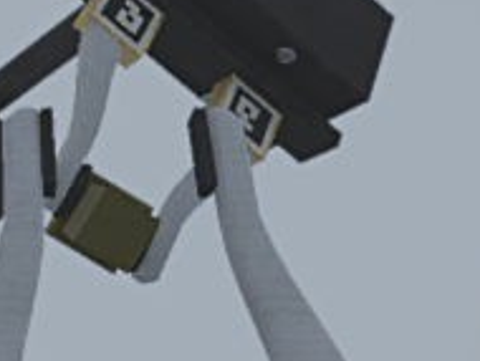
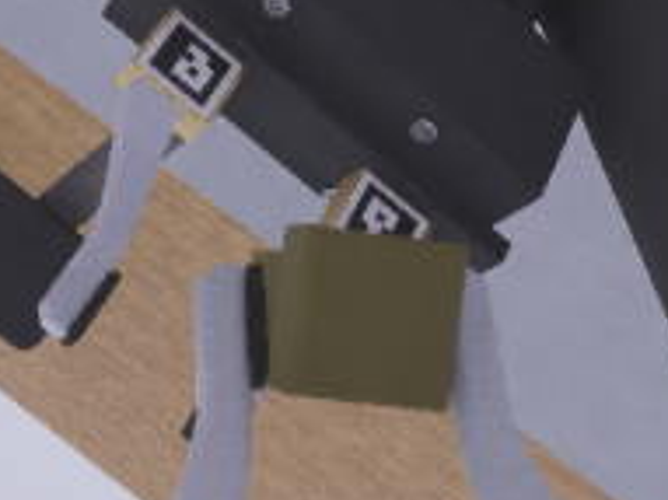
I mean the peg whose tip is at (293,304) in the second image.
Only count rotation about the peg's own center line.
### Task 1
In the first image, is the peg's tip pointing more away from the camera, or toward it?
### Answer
Toward
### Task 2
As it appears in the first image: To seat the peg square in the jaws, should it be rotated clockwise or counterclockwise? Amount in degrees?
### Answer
7.2° clockwise
